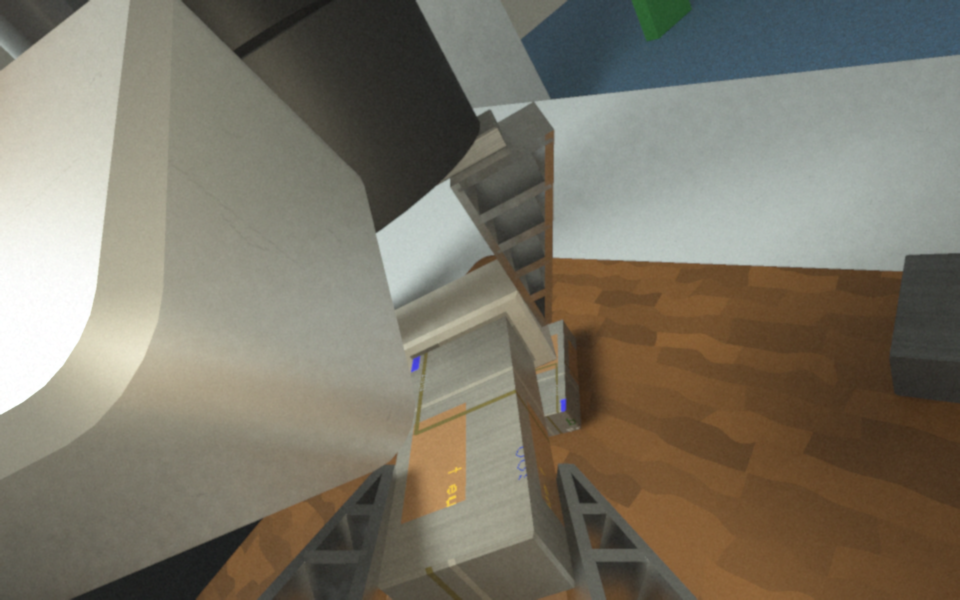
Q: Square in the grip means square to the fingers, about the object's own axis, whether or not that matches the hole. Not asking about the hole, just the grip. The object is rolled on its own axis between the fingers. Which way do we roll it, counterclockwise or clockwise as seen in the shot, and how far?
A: Clockwise, 28.8°
